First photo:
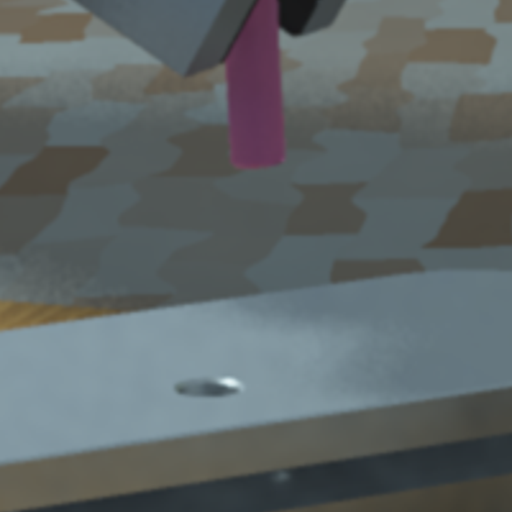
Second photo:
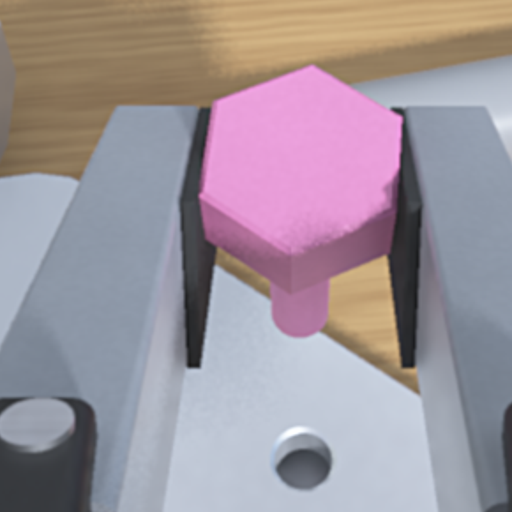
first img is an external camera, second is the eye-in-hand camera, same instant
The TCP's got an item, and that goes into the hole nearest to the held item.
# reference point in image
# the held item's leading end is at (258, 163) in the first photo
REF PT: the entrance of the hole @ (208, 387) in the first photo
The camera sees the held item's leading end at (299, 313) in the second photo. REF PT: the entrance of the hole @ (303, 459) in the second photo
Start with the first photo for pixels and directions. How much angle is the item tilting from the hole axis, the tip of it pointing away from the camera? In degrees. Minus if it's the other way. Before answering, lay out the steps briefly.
Tip at (258, 163)
10 mm back along its center line: (253, 85)
If it were straight, that would be at (258, 85)
The difference has a component of 0.3 px farther from the camera
At about 1.45 px/mm, that's 0.3 / 1.45 = 0.2 mm
Its upper end leans asin(0.2 / 10) = 1° that way, so its tip points closer to the camera
=> -1

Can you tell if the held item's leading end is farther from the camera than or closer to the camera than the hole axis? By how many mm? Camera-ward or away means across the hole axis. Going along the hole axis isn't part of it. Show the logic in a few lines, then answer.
The first photo: tip at (258, 163), hole at (208, 387)
The second photo: tip at (299, 313), hole at (303, 459)
Let g be the gap along the axis, d the offset away from the first photo's camera, and s the offset to the right in the first photo
s ≈ 6.3 mm
In the first photo it looks 28.1 mm out along the axis: 0.96 g + 0.28 d = 28.1
In the second photo it looks -0.4 mm across the axis (right is positive): -0.88 d - 0.47 s = -0.4
Solving: g = 30.1 mm, d = -2.9 mm
=> 2.9 mm closer

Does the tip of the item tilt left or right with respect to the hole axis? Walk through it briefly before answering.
Tip at (258, 163)
10 mm back along its center line: (253, 85)
If it were straight, that would be at (258, 85)
The difference has a component of 4.7 px left
At about 8.15 px/mm, that's 4.7 / 8.15 = 0.6 mm
Its upper end leans asin(0.6 / 10) = 3° that way, so its tip points right
=> right
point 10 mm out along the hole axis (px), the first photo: (208, 313)
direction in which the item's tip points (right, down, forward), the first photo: [0.12, 0.95, 0.30]
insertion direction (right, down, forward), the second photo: [0.00, 0.59, 0.81]
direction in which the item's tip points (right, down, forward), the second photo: [-0.01, 0.54, 0.84]
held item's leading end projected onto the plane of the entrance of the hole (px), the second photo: (300, 411)
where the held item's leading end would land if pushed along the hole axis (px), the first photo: (258, 392)

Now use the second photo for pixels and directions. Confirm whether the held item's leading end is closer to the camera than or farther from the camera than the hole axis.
farther
